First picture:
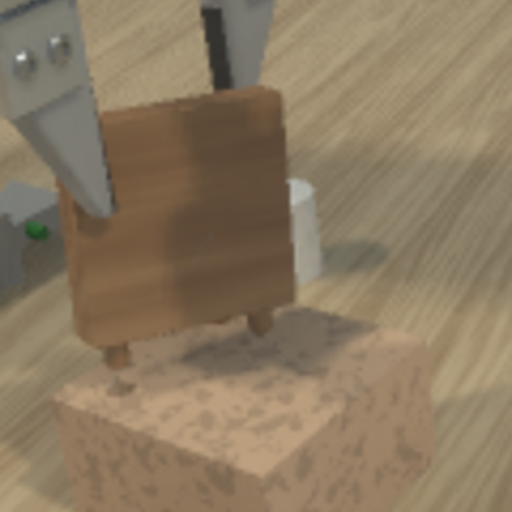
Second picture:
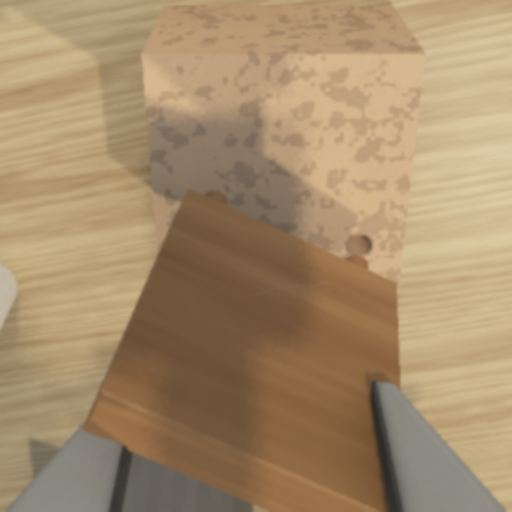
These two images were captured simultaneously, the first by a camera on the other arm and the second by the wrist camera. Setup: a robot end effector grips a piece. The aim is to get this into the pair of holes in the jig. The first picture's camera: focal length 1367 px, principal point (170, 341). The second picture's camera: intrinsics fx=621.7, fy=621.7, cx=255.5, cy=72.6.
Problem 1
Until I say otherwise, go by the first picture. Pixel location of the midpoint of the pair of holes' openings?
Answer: (172, 350)

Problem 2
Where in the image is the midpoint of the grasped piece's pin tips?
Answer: (191, 348)

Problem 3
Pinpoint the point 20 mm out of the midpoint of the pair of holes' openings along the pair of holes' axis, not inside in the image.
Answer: (156, 268)

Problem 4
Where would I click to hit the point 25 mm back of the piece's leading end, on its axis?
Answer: (179, 232)

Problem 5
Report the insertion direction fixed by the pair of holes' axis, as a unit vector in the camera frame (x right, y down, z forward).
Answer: [0.16, 0.86, 0.49]

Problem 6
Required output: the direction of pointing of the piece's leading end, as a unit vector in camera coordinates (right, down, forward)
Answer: [0.10, 0.94, 0.34]

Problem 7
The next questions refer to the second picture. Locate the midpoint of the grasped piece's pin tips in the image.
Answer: (286, 230)

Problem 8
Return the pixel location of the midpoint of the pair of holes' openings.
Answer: (283, 246)

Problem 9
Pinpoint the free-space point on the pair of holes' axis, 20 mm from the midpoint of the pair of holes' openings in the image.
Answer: (288, 315)

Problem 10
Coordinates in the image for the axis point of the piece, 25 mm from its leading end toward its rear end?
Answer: (268, 326)

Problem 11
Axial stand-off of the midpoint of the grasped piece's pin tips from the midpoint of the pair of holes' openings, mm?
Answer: 3 mm

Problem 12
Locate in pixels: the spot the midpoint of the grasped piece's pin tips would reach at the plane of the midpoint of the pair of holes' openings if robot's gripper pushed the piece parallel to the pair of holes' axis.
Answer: (286, 223)

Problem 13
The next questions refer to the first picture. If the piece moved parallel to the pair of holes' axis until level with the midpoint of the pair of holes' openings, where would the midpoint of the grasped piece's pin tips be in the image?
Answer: (192, 358)

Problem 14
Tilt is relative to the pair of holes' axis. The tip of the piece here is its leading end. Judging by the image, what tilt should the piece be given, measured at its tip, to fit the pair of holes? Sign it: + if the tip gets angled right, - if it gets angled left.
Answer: 4°

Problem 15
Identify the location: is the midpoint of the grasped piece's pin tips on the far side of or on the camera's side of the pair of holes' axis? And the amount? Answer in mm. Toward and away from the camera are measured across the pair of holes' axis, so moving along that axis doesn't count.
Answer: 5 mm to the camera's side

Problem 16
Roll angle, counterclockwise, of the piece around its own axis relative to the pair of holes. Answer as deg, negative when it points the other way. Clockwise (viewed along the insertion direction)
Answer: -24

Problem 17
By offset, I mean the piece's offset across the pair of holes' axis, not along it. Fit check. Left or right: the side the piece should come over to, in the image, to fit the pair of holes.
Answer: Left

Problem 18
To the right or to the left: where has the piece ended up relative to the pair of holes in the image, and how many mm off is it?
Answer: To the right, 4 mm

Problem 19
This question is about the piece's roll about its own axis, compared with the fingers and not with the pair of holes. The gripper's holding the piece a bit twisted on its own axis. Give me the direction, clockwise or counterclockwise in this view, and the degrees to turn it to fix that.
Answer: Counterclockwise, 23°

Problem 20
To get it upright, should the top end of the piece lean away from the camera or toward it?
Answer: toward
